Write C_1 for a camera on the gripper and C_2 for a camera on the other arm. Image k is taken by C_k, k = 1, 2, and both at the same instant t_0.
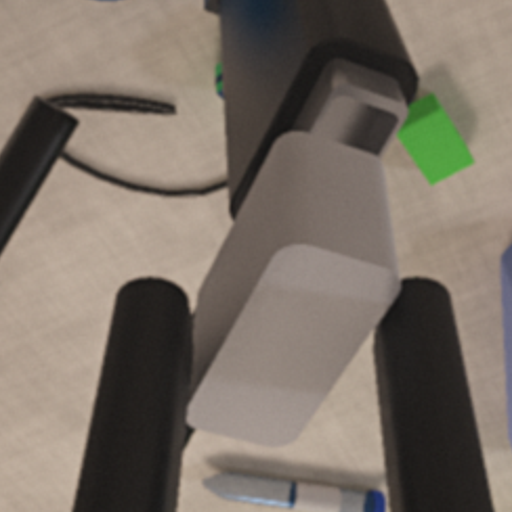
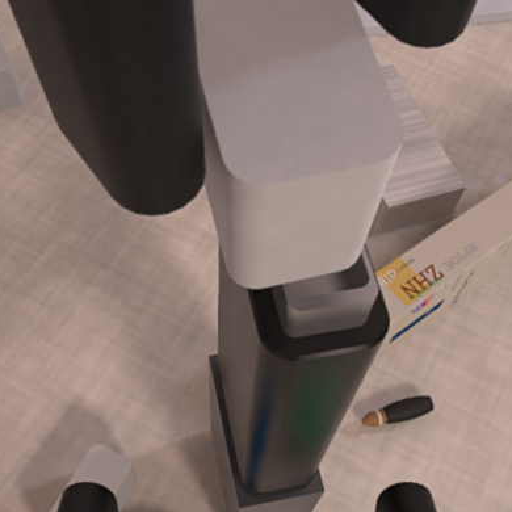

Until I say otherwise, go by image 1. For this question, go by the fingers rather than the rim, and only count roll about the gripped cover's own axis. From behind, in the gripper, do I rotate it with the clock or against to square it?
against
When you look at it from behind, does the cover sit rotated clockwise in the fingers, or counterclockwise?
clockwise
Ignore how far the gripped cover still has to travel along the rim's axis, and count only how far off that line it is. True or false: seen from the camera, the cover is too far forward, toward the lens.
True
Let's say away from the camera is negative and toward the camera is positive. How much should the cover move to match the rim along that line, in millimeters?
-3.3 mm
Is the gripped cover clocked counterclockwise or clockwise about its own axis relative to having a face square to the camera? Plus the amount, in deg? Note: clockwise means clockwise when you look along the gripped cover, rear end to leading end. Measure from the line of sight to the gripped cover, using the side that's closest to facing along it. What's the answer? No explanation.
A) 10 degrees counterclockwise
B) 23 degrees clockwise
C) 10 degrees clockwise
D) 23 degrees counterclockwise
B
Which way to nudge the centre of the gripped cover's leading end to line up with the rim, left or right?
Right
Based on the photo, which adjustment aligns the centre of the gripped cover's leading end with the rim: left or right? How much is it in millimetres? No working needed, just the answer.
8.6 mm right
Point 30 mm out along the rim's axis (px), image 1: [352, 297]
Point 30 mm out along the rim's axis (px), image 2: [335, 54]
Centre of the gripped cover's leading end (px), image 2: [260, 146]
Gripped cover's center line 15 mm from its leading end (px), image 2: [265, 67]
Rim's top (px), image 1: [327, 178]
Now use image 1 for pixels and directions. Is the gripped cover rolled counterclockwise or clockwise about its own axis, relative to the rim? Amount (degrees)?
2 degrees counterclockwise
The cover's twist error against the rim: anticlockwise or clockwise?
The twist error is anticlockwise.
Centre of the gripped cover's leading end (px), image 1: [285, 235]
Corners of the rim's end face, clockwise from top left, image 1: [338, 80], [412, 107], [317, 265], [248, 245]
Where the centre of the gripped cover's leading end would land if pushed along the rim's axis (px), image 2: [254, 222]
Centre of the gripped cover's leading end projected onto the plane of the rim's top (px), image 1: [277, 172]
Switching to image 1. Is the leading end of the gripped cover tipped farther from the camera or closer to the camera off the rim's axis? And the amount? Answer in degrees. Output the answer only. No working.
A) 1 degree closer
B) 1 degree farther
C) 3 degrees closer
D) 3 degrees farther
C
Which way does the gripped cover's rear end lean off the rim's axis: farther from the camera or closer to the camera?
Farther
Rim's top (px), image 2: [305, 204]
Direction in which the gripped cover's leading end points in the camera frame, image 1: [0.00, -0.56, 0.83]
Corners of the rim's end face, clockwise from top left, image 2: [239, 123], [319, 113], [382, 297], [290, 313]
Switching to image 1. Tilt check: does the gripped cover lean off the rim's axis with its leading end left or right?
Right
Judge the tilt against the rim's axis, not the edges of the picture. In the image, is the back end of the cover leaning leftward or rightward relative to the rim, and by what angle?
Leftward, 5°
